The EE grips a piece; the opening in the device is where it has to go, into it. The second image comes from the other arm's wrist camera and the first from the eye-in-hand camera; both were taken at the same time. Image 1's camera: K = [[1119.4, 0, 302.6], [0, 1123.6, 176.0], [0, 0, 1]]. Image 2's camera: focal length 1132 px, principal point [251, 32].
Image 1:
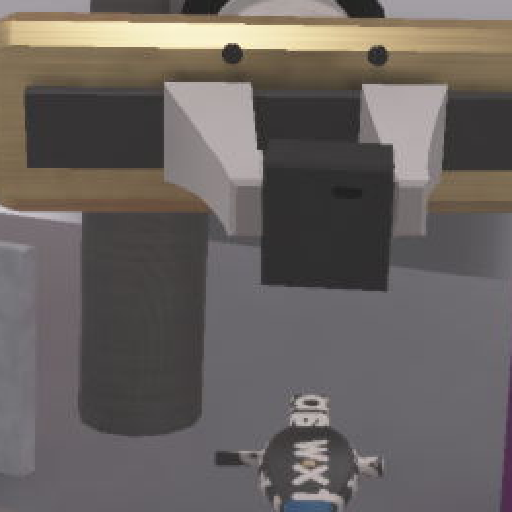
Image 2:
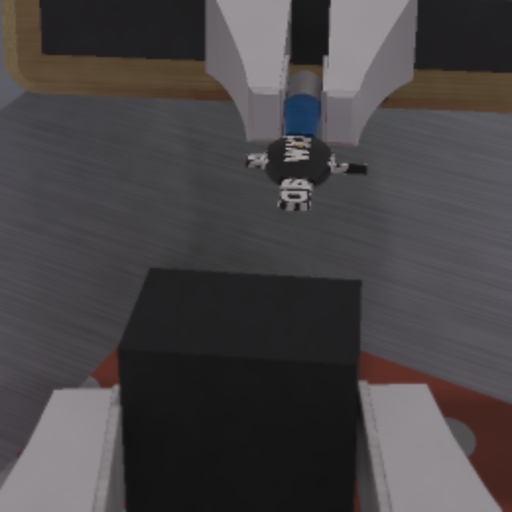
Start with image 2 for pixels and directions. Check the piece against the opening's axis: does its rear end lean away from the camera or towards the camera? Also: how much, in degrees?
away, 1 deg
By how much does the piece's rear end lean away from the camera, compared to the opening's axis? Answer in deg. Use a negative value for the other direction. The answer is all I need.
1
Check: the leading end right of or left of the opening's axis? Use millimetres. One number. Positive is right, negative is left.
5.9
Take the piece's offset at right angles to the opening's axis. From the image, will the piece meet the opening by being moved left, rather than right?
Yes
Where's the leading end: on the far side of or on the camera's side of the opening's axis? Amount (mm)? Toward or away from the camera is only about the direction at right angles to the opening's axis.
far side, 12.3 mm
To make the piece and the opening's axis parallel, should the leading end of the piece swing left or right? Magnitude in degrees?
left, 3 deg
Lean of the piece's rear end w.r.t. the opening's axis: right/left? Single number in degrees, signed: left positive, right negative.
3
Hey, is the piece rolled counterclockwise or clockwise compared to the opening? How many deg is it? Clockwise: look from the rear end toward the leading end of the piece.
counterclockwise, 1 deg
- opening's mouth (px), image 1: [346, 193]
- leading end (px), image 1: [309, 399]
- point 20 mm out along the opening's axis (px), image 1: [344, 232]
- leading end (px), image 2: [294, 206]
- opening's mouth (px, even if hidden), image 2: [225, 307]
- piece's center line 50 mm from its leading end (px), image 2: [304, 92]
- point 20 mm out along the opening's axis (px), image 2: [248, 221]
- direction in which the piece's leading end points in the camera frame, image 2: [-0.07, 0.30, -0.95]
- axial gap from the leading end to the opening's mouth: 50.2 mm
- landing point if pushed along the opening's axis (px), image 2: [256, 411]
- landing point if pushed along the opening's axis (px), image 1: [325, 263]
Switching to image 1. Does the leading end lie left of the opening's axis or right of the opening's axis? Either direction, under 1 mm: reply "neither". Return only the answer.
left
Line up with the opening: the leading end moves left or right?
right
